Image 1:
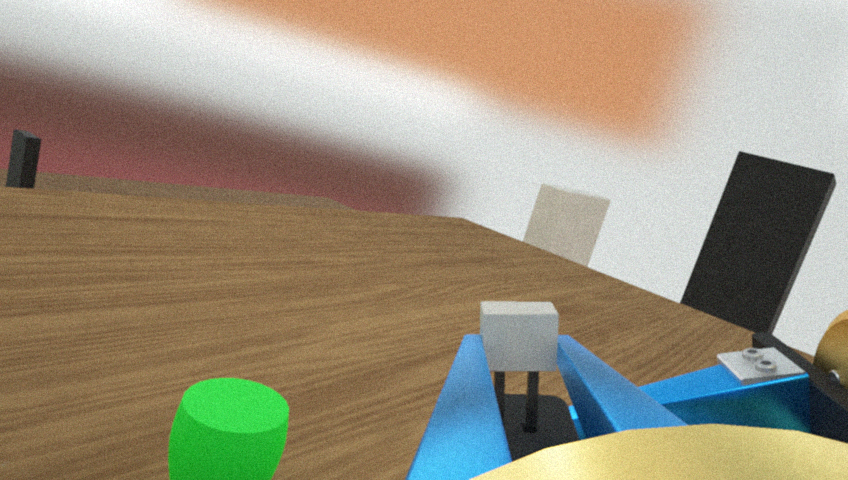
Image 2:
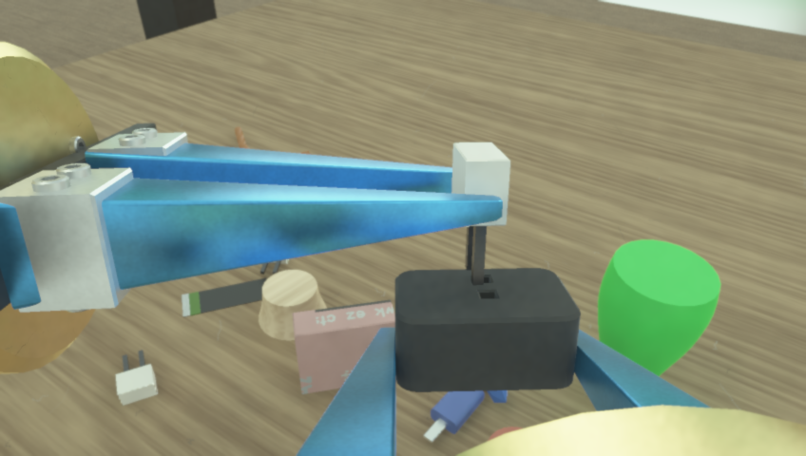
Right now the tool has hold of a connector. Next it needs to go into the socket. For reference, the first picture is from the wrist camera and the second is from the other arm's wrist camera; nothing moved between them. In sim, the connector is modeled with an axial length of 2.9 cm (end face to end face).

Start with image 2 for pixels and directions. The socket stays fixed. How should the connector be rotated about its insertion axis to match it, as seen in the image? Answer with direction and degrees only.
clockwise 3 degrees
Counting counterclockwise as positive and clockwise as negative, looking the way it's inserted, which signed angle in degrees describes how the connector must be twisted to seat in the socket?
-3°
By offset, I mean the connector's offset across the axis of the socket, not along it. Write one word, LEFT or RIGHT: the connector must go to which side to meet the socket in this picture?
RIGHT
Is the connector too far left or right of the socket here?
left
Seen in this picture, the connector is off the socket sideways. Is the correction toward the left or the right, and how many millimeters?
Toward the right, 3 mm
